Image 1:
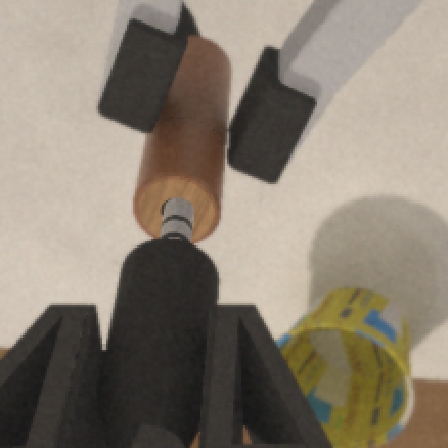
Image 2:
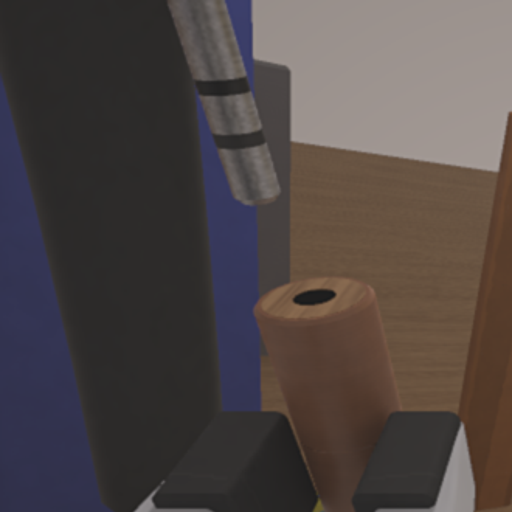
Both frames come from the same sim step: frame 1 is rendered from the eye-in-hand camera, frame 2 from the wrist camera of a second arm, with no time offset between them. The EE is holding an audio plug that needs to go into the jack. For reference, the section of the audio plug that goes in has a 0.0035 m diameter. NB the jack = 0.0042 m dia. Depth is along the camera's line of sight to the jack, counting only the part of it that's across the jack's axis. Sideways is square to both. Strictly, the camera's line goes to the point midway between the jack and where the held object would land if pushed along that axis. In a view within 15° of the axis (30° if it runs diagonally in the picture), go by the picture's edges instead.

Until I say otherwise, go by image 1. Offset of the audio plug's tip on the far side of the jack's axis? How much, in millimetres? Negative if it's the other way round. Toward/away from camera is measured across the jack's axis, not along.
-8
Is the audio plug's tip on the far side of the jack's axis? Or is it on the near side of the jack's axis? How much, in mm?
near side, 8 mm
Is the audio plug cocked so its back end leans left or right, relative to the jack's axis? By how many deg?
0°
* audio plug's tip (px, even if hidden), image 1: (179, 208)
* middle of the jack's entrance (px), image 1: (176, 211)
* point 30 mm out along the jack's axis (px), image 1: (156, 361)
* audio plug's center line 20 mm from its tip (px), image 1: (165, 313)
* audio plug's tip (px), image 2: (259, 200)
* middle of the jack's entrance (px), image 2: (314, 297)
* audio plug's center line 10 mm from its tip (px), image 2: (213, 55)
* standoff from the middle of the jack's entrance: 12 mm
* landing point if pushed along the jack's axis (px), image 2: (301, 333)
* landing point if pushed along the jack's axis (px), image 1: (186, 158)
